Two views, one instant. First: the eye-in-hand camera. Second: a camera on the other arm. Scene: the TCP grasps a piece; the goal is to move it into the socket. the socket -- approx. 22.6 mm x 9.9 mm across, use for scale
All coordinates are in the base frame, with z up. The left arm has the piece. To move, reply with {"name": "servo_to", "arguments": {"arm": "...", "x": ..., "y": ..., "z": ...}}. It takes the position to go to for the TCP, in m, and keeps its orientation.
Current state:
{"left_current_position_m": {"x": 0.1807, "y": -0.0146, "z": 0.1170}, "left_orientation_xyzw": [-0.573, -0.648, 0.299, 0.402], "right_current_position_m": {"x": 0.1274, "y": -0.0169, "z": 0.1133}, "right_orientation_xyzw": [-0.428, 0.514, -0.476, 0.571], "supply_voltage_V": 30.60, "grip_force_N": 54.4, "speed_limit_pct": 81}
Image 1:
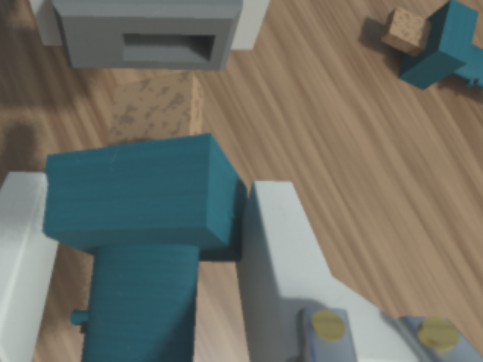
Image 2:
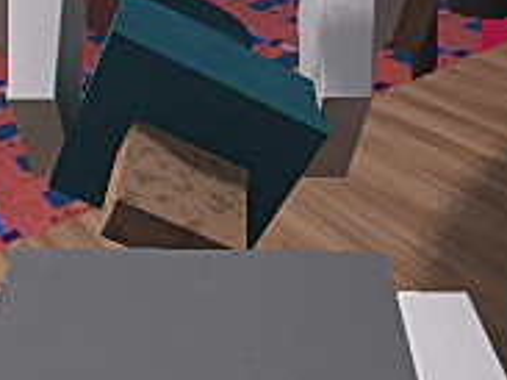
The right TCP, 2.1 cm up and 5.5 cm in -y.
{"name": "servo_to", "arguments": {"arm": "right", "x": 0.1274, "y": -0.0719, "z": 0.1343}}
